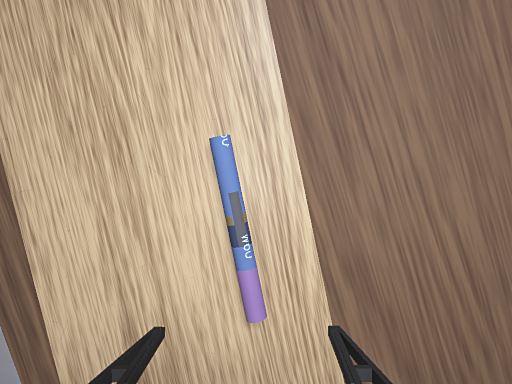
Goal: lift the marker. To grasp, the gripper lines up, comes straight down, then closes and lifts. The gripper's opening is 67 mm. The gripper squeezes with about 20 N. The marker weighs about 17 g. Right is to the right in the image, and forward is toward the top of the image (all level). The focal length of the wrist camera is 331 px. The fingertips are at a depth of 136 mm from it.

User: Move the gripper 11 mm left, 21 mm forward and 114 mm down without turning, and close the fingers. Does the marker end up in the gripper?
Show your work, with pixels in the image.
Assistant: Open fingertips: (196, 231) and (284, 229)
Their height above the table: 9 mm
Way in: clear.
The fingers overlap it by 8 mm from their tips.
Width at the pads: 16 mm
Once gripped, the pads press on it about 10° from head-on.
Weight: about 17 g
Center of mass: (238, 229), 0 mm horizontally from the middle of where it's gripped
The pads can hold that.
Answer: Yes.
